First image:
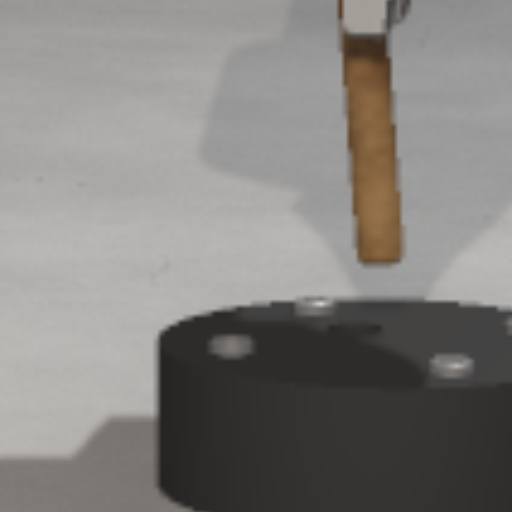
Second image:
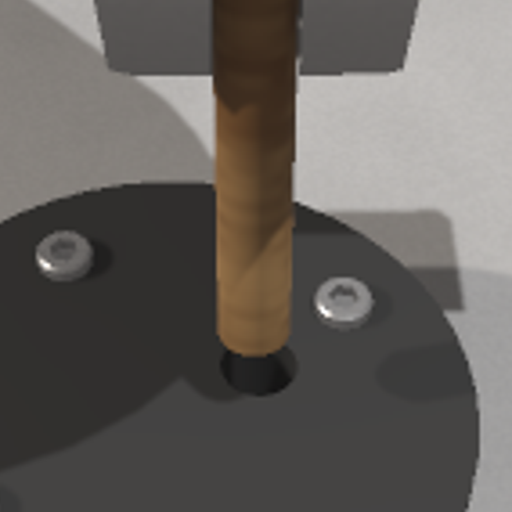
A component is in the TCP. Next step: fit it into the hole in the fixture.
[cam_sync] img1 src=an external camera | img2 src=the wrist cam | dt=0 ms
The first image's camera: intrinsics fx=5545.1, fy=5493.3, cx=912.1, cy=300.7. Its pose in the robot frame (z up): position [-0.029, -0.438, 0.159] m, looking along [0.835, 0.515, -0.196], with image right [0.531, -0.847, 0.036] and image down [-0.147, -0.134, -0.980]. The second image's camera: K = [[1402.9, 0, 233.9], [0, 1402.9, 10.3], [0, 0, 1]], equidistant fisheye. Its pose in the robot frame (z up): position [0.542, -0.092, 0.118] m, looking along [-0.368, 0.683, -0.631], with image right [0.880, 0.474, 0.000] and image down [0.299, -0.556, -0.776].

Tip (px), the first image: [381, 262]
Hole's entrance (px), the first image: [354, 327]
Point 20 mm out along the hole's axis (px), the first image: [357, 169]
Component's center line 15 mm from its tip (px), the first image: [372, 144]
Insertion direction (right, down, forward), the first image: [-0.04, 0.98, 0.20]
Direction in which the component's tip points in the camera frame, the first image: [0.05, 0.98, 0.20]
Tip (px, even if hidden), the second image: [254, 335]
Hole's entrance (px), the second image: [259, 364]
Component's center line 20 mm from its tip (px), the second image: [254, 148]
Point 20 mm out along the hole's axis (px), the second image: [263, 211]
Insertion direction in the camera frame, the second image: [0.00, 0.78, 0.63]
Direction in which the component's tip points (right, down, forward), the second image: [0.01, 0.83, 0.56]
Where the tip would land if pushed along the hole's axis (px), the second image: [253, 394]
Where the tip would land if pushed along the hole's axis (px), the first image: [379, 329]
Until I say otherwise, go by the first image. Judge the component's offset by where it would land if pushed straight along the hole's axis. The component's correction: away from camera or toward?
Away from the camera.
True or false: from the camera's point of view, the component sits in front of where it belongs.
True
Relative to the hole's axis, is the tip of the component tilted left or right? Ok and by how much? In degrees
5° right
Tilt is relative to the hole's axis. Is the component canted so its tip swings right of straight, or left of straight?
Right
